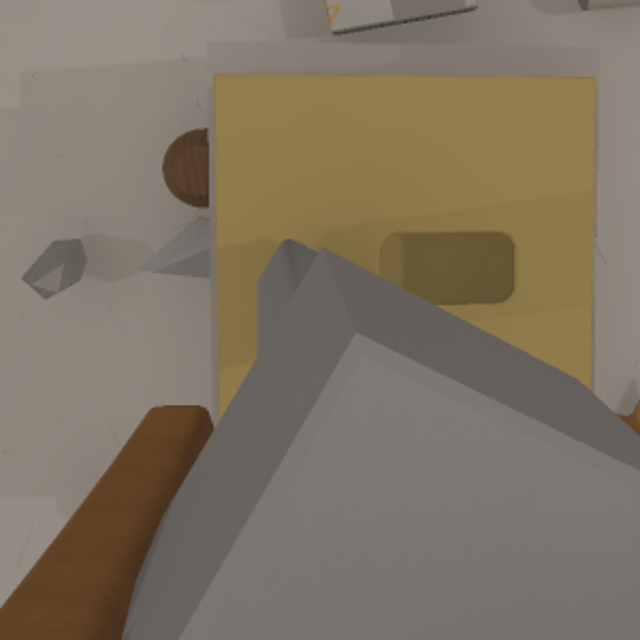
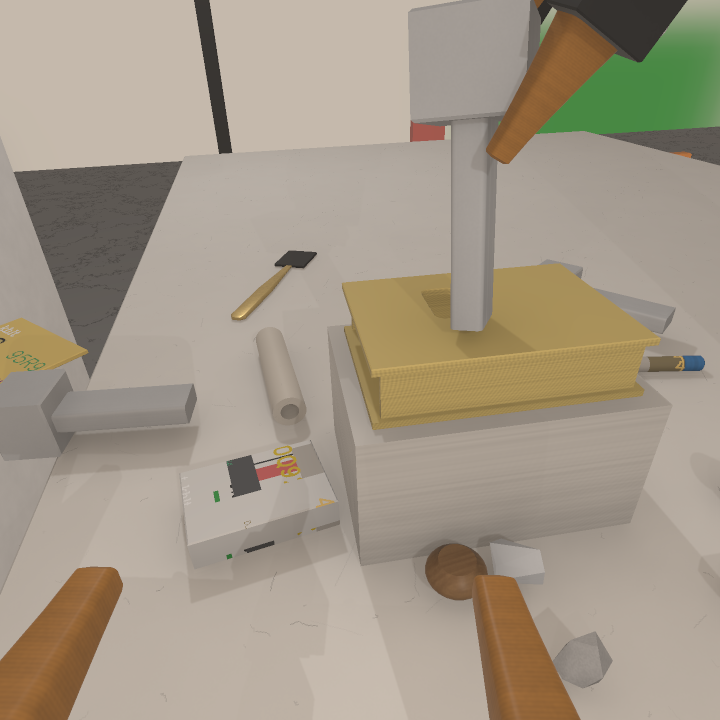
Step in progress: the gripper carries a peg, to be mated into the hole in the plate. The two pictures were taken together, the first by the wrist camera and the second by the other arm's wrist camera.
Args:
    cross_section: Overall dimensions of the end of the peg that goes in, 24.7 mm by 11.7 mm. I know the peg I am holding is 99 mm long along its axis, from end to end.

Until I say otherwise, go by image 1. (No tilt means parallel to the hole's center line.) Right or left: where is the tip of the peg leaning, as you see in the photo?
left
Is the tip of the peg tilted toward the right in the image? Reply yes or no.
no
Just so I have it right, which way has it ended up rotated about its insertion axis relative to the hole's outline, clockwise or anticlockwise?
Clockwise
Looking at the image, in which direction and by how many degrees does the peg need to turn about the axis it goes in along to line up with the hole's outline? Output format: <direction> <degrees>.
counterclockwise 31
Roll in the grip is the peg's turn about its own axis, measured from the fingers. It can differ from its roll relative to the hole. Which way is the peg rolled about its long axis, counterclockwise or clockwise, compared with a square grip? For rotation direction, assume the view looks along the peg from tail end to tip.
clockwise
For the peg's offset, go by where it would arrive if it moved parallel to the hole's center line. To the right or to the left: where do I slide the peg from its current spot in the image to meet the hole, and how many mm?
To the right, 24.6 mm
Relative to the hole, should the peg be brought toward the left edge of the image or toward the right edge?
It should be brought toward the right edge.
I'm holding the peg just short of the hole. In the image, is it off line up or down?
down
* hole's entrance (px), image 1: (447, 269)
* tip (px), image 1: (325, 289)
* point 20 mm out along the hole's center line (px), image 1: (454, 297)
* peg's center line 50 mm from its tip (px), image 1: (356, 387)
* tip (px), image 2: (472, 320)
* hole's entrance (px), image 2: (445, 302)
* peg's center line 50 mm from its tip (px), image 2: (474, 180)
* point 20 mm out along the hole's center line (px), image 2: (448, 256)
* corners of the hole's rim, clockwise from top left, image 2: (419, 290), (452, 287), (474, 314), (437, 318)
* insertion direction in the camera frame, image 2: [0.02, 0.84, 0.54]
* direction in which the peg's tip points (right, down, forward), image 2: [0.06, 0.93, 0.38]
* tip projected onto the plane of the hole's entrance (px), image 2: (471, 328)
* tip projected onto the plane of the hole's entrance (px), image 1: (326, 285)
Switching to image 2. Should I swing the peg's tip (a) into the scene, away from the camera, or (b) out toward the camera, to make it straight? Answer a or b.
a
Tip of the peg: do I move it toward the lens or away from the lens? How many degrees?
Away from the lens, 10°
